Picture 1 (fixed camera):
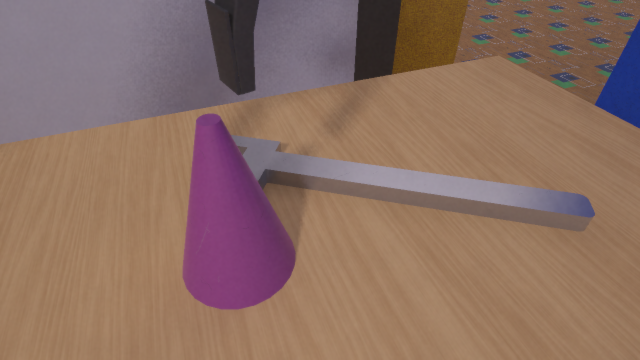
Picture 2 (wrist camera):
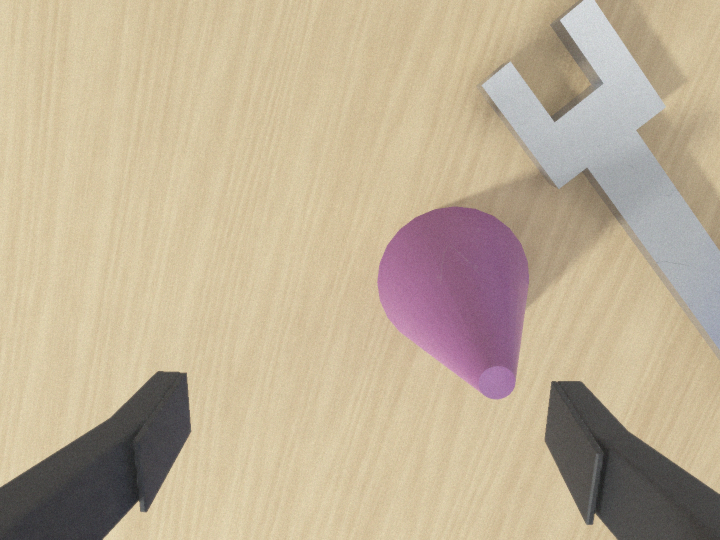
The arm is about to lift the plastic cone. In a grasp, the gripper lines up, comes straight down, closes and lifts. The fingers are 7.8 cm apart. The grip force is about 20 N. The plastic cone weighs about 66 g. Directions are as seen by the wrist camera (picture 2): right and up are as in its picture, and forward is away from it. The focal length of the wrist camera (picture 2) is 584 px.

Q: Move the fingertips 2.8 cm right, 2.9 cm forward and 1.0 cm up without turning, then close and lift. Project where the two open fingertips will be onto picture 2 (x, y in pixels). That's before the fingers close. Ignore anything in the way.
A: (325, 341) and (616, 348)

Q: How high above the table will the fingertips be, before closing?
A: 5.8 cm

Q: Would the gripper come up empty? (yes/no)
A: no
